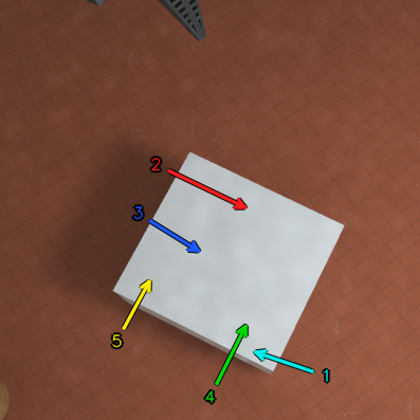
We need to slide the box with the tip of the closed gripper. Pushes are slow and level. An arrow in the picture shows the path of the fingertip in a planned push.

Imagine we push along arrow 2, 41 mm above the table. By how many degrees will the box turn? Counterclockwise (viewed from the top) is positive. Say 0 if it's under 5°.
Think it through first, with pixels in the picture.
The push goes from (169, 171) to (244, 207).
In the picture, it goes mostly right.
The center of mass is at (231, 266).
The push's line passes above the center of mass.
Pushing right, above the center of mass, turns it clockwise.
Answer: -24
